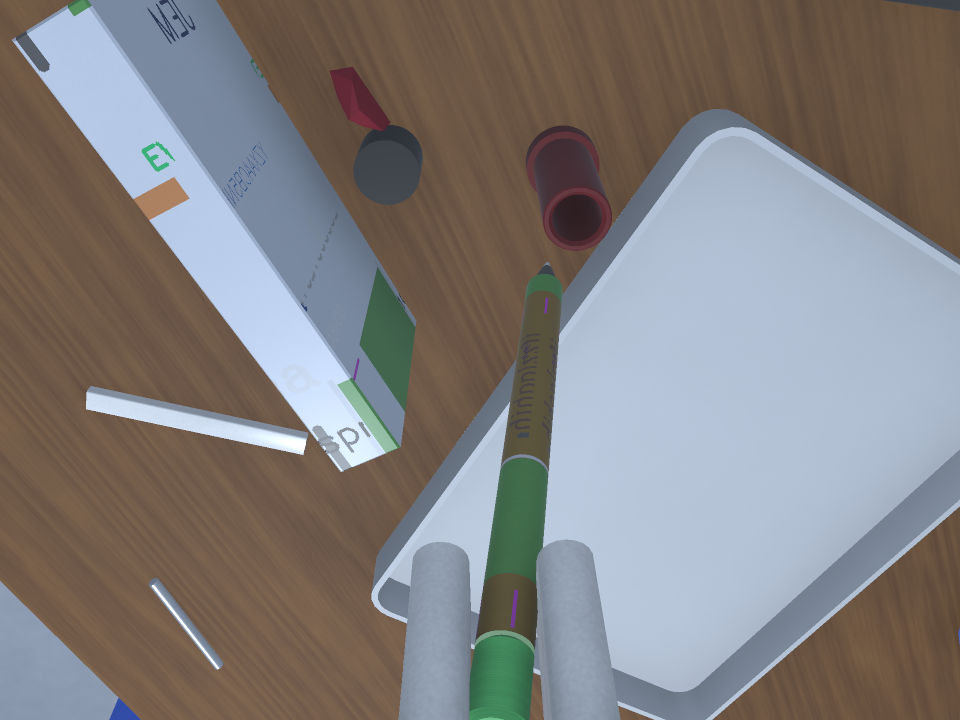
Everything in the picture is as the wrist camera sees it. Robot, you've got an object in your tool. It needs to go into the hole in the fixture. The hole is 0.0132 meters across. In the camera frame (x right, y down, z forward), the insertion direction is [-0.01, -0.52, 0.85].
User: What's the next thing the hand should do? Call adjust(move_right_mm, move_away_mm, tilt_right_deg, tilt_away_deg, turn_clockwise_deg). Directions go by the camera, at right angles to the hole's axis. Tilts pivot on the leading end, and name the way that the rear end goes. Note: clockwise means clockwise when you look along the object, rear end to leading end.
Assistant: adjust(10.0, -6.0, 8, -2, 0)
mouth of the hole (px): [577, 219]
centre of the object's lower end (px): [547, 263]
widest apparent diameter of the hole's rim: 51 px
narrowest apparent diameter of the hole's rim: 46 px
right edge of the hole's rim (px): [602, 213]
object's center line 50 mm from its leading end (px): [534, 378]
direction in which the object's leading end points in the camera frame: [0.12, -0.58, 0.81]
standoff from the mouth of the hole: 9.2 mm
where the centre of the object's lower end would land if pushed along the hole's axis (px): [545, 248]
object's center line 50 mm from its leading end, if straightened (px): [565, 365]
